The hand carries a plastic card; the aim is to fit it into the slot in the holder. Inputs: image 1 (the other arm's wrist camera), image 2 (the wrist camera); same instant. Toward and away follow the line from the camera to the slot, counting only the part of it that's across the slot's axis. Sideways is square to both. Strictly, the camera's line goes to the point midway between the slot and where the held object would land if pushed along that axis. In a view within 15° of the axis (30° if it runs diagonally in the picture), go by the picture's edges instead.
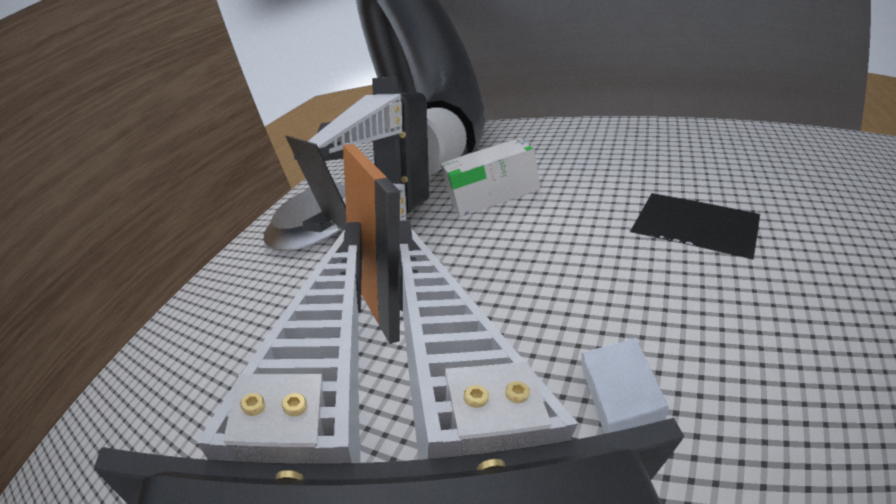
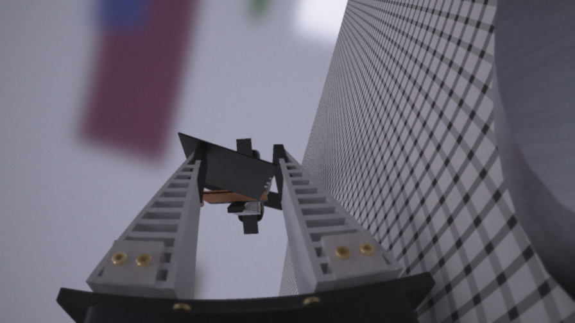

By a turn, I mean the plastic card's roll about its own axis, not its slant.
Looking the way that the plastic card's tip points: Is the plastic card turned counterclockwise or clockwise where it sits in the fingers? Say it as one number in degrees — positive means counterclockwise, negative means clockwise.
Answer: -19

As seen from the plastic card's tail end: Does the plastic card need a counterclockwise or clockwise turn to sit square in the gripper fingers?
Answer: counterclockwise

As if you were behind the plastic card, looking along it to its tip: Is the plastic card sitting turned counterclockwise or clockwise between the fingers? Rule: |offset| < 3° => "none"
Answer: clockwise
